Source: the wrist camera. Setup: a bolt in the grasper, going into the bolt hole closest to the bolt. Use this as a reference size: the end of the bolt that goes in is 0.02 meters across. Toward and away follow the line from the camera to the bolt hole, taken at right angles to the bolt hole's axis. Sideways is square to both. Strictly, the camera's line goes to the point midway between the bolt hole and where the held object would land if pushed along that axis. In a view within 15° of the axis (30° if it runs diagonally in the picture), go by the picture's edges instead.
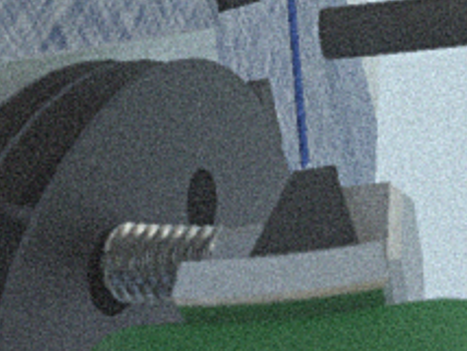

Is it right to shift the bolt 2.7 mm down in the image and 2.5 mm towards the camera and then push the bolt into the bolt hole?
Not yet. Tilt the bolt's back end 3° down in the image and 3° away from the camera, pivoting on its tip. Then make that move, and push it straight in.
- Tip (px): (125, 262)
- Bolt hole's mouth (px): (115, 272)
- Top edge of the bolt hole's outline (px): (120, 228)
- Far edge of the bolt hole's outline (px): (139, 275)
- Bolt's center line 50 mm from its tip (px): (347, 266)
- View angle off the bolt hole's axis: 58°
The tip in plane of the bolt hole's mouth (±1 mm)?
Yes
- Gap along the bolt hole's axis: 0.7 mm
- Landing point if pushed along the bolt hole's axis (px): (122, 262)
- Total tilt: 4°
